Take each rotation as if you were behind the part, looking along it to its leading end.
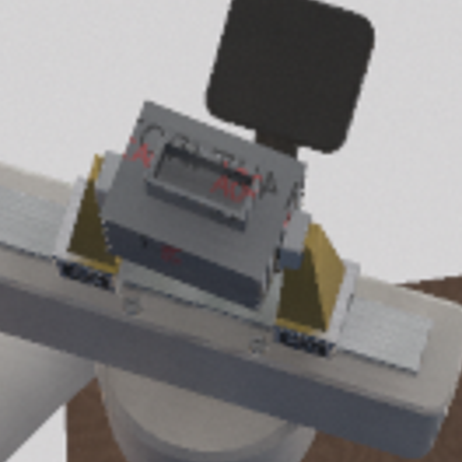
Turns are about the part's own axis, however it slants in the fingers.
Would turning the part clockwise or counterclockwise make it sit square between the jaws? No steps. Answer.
Clockwise
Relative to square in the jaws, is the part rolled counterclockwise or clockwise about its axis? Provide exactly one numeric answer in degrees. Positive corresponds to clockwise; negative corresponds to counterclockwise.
-4
